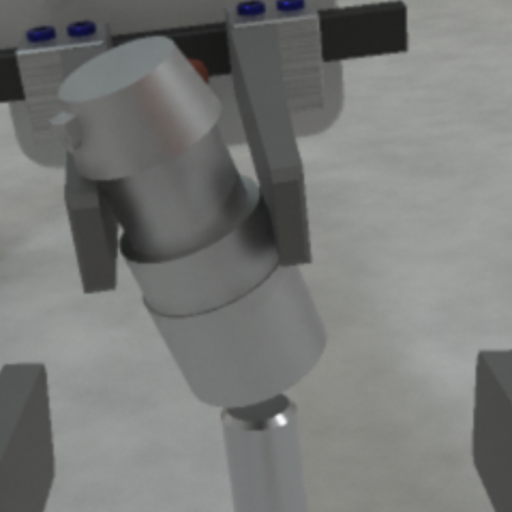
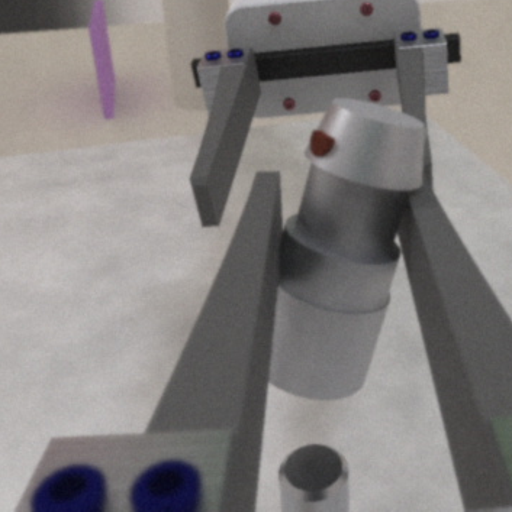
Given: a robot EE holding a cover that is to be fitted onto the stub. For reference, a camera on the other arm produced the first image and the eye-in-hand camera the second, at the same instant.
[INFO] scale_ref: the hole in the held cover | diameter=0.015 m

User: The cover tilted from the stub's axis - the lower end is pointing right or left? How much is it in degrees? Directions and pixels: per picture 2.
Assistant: 17° left

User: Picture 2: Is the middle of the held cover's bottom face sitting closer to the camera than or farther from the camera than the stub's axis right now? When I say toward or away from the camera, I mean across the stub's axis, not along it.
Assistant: Farther

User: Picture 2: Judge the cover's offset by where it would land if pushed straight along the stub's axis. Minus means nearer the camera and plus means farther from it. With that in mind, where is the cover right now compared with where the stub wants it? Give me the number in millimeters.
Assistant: +12.1 mm

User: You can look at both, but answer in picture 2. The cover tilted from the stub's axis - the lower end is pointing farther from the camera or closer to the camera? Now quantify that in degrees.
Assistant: 8° closer
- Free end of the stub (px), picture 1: (257, 405)
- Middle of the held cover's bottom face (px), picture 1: (257, 357)
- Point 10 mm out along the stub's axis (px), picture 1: (251, 355)
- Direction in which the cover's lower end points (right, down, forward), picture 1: [0.35, 0.75, 0.56]
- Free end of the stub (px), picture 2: (313, 467)
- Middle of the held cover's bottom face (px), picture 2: (307, 363)
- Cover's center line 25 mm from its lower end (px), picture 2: (339, 252)
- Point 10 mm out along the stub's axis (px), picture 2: (311, 428)
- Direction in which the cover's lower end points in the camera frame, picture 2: [-0.26, 0.93, 0.25]
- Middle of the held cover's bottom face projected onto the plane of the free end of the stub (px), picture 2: (310, 420)
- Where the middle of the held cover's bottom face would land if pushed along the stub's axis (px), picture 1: (267, 438)

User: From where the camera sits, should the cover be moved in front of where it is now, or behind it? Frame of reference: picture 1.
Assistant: behind
